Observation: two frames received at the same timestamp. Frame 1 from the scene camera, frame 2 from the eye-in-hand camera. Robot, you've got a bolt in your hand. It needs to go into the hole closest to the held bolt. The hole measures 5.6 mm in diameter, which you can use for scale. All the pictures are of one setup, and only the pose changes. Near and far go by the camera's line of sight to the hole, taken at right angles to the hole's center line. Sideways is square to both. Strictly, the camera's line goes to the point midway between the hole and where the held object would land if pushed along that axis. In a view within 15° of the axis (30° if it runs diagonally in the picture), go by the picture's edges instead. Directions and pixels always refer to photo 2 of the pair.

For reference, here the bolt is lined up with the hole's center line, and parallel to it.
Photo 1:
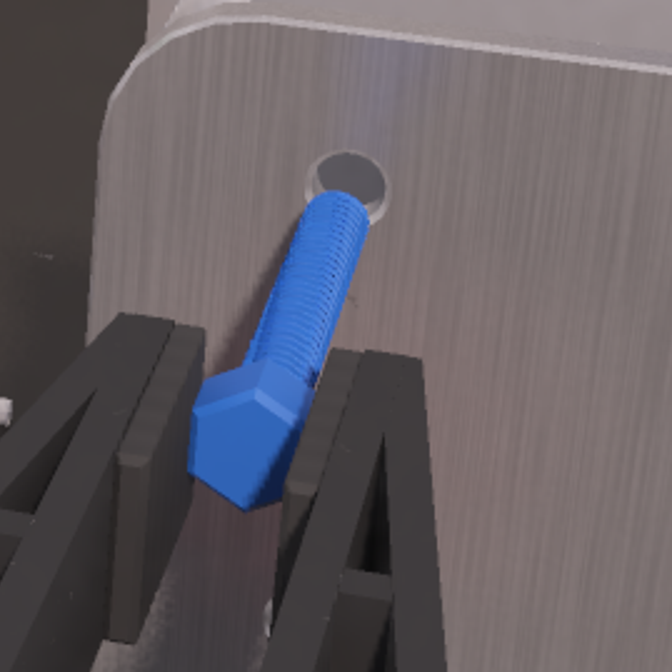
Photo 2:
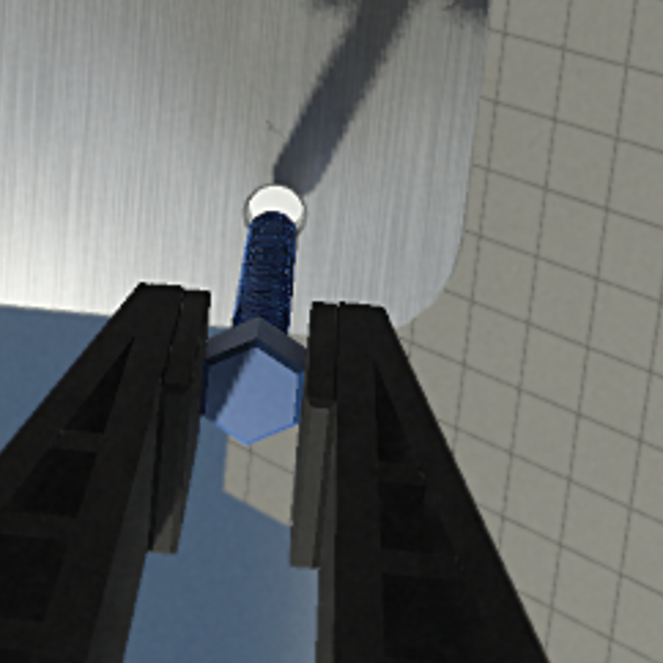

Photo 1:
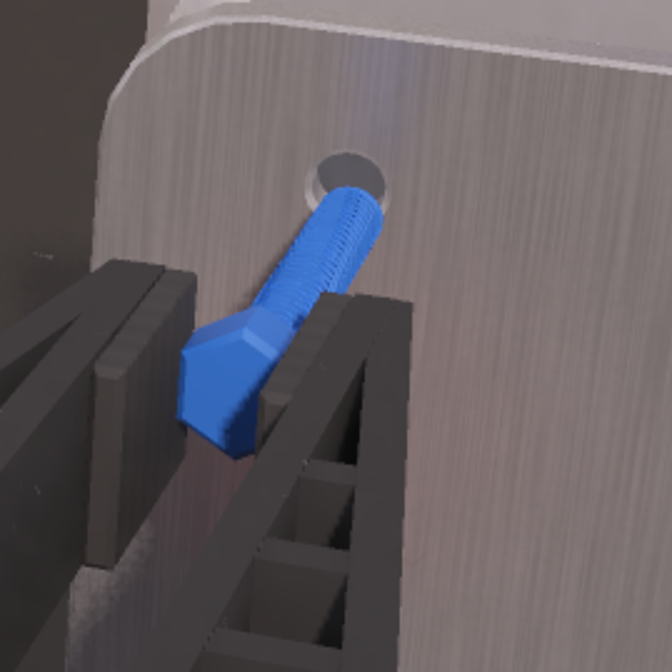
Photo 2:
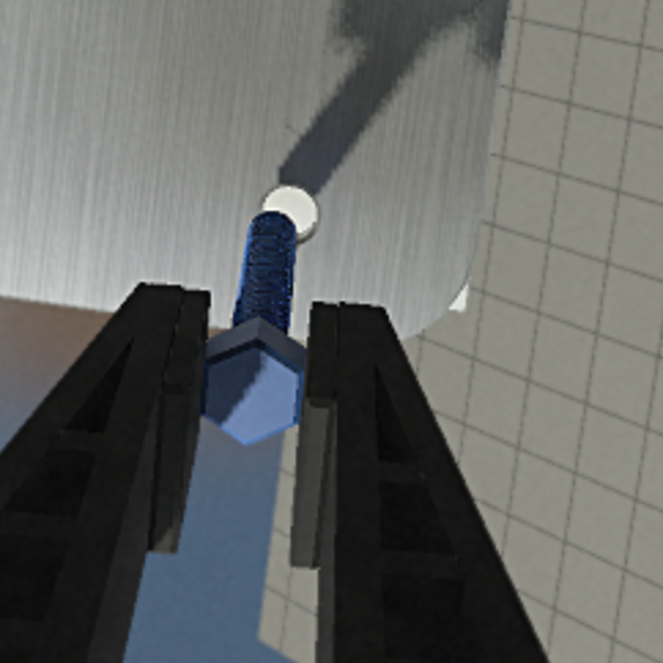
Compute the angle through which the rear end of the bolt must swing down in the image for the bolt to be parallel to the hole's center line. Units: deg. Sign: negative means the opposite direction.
-6
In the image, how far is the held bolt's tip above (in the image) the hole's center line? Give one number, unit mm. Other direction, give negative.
-0.4
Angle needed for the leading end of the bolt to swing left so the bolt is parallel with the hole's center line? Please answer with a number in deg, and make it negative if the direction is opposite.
-2
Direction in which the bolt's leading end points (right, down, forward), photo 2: [0.04, -0.22, 0.97]

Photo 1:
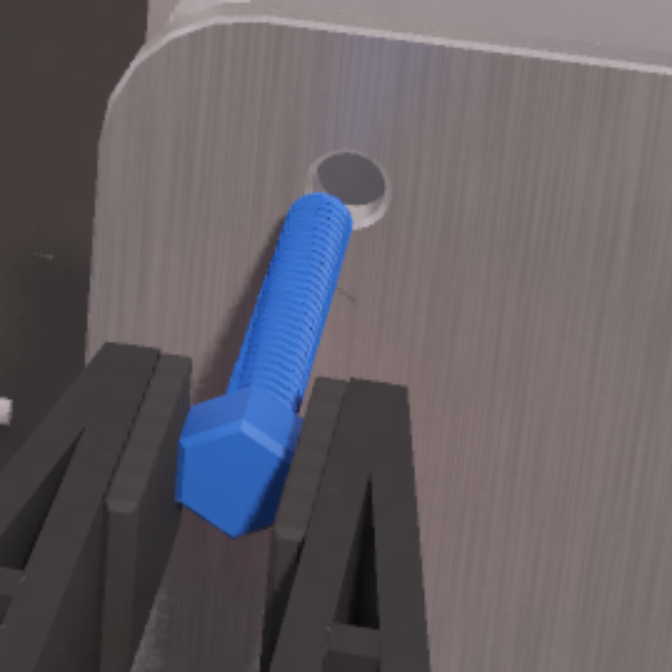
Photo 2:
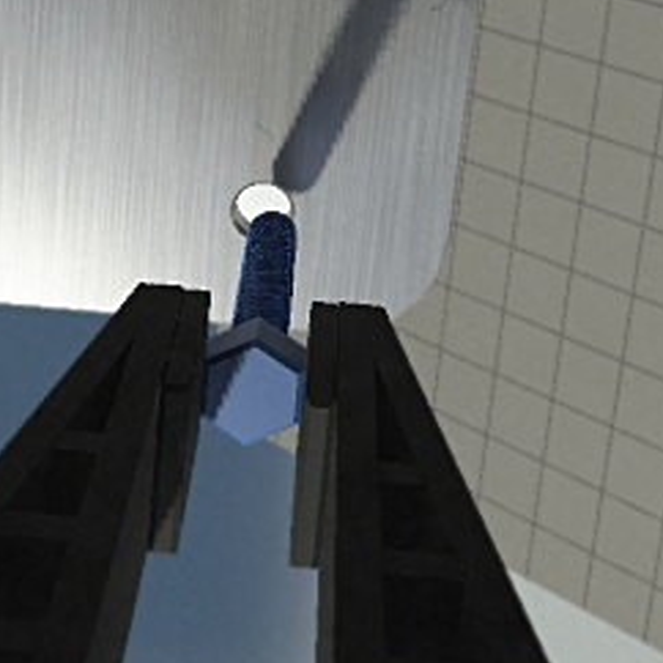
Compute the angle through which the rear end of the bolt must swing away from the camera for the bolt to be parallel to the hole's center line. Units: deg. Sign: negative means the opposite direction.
3
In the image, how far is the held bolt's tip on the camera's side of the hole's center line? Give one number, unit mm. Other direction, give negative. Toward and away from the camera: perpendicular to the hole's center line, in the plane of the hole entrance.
0.2
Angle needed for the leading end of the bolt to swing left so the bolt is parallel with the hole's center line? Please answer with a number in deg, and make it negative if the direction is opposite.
1
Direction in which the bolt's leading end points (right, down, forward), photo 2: [0.04, -0.22, 0.97]

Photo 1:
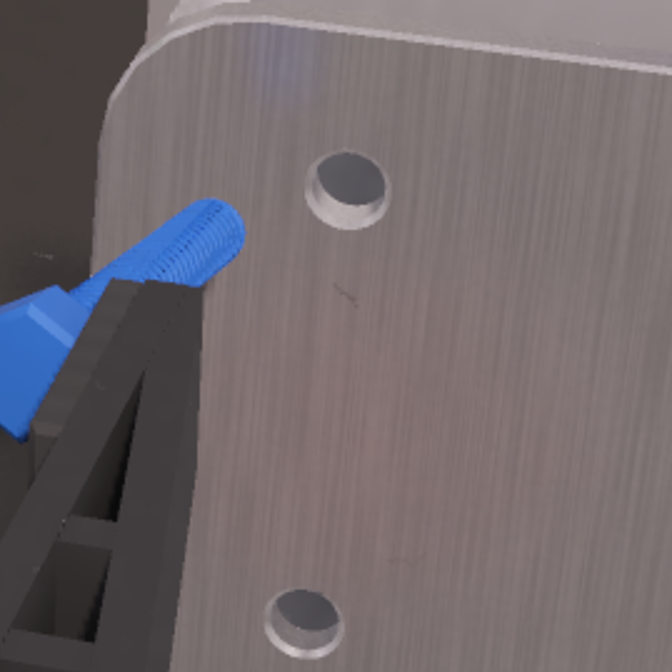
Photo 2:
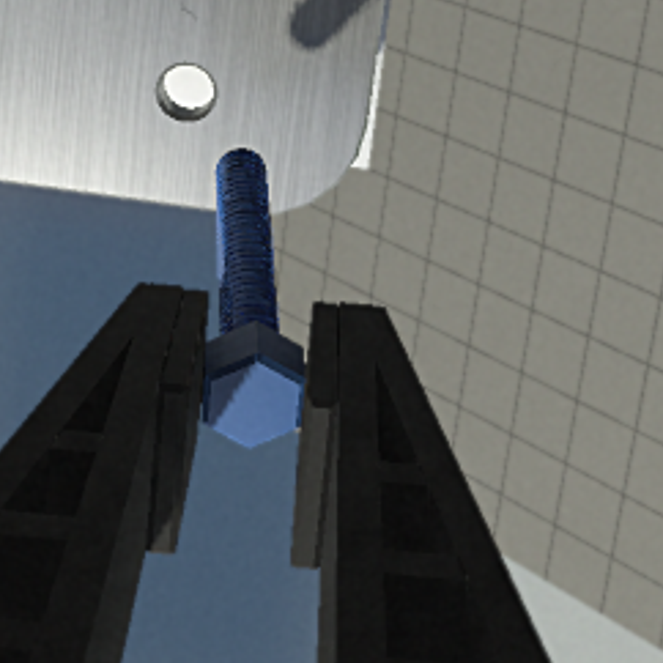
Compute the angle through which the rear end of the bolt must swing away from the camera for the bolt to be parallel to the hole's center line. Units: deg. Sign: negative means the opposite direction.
-6
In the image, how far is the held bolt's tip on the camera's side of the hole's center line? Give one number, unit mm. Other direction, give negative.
-0.2
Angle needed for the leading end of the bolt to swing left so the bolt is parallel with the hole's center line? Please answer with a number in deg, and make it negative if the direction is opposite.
-10
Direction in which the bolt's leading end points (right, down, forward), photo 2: [-0.05, -0.41, 0.91]
